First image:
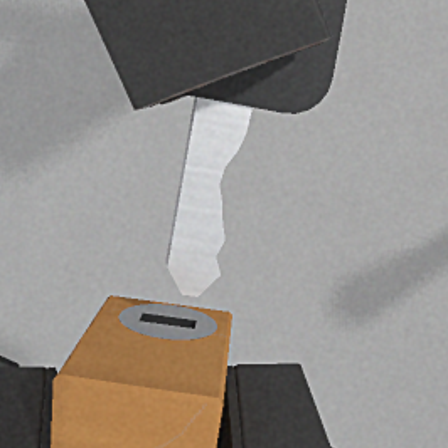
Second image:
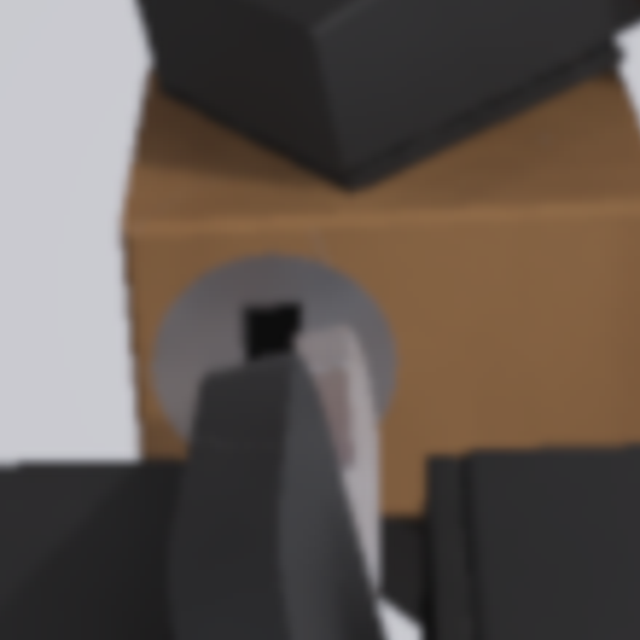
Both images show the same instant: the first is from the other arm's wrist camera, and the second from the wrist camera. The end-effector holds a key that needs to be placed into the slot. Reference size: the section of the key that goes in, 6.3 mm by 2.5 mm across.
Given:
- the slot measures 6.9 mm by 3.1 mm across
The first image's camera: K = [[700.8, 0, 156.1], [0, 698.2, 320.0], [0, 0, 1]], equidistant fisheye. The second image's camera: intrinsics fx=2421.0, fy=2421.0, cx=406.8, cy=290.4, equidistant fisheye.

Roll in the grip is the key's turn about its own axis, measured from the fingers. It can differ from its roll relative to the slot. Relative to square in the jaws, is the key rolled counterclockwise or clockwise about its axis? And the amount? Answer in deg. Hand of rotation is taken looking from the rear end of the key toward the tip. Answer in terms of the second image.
12.8° counterclockwise
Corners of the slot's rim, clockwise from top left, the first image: [142, 313], [196, 320], [194, 329], [138, 321]
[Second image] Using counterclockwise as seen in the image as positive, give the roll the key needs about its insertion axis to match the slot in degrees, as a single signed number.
-11.8
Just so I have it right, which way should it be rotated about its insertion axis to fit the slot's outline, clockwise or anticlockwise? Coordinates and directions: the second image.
Clockwise
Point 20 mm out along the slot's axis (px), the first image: [185, 161]
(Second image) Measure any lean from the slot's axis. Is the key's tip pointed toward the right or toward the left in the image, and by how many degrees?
Toward the right, 2.1°
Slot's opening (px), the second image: [274, 366]
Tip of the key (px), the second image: [338, 366]
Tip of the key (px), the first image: [188, 292]
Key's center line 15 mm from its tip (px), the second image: [331, 500]
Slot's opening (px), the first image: [168, 321]
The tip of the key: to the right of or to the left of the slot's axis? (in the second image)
Right
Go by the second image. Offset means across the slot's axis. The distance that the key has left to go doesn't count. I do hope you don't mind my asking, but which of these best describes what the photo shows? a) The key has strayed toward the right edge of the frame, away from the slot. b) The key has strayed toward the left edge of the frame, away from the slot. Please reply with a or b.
a
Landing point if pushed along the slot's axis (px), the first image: [183, 332]
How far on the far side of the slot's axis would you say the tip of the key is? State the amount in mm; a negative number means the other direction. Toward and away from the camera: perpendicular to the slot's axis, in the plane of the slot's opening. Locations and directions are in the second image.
-2.4
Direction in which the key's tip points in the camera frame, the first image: [-0.16, 0.93, 0.32]
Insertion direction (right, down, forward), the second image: [-0.04, -0.40, 0.91]
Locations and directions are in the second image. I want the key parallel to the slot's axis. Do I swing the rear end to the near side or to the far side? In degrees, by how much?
3.5° to the far side
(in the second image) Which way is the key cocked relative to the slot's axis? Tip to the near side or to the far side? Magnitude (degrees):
3.5° to the far side
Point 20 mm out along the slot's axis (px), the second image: [272, 568]
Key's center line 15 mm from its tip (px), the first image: [211, 167]
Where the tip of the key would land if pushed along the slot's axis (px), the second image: [336, 322]
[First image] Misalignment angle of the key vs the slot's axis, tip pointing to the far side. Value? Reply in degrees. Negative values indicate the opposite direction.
-1.7
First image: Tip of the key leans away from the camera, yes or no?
No
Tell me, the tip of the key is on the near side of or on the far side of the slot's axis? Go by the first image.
Near side
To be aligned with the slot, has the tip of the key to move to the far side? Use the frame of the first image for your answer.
Yes
